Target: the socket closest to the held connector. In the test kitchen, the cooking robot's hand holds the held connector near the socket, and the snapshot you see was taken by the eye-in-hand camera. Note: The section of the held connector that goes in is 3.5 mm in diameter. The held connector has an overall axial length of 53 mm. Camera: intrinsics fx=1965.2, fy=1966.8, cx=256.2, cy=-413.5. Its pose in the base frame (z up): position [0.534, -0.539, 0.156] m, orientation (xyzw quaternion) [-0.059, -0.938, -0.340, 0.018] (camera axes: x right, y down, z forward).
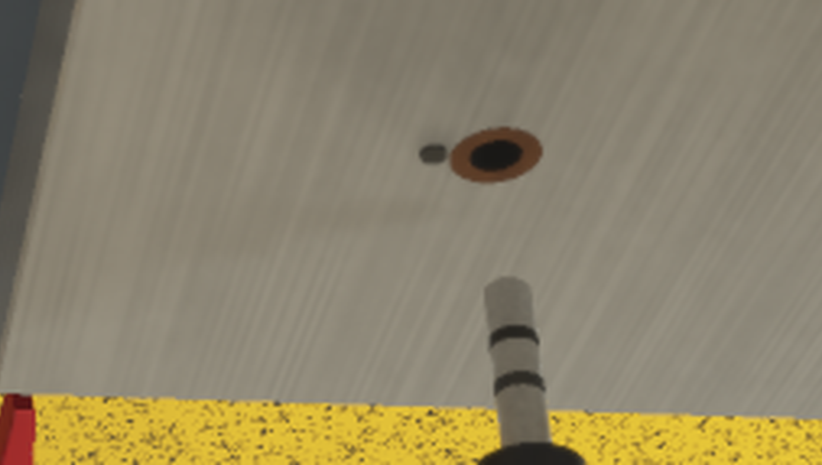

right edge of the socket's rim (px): (522, 150)
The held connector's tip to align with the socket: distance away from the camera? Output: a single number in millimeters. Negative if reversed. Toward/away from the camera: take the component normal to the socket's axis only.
-5.8
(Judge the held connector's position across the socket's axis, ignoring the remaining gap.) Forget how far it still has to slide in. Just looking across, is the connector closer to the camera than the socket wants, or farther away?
farther away
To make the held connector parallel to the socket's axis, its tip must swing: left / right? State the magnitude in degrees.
3° left
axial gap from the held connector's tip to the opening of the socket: 7.0 mm
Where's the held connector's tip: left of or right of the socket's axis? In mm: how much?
1.0 mm left
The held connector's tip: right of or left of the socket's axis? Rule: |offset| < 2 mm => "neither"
neither
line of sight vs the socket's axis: 57°
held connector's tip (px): (506, 285)
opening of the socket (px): (495, 155)
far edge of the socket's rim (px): (498, 170)
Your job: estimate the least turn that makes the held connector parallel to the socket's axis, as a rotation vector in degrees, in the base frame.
[-2, -3, 0]
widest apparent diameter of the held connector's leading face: 34 px
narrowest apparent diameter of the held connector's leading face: 19 px
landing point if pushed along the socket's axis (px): (490, 201)
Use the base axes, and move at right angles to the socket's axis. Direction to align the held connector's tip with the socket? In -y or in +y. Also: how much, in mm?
5.9 mm -y
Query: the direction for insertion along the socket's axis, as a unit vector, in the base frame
[0.00, 0.00, -1.00]
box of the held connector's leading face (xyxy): [489, 275, 523, 295]
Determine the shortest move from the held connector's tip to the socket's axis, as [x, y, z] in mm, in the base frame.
[-0.5, -5.9, 0.0]
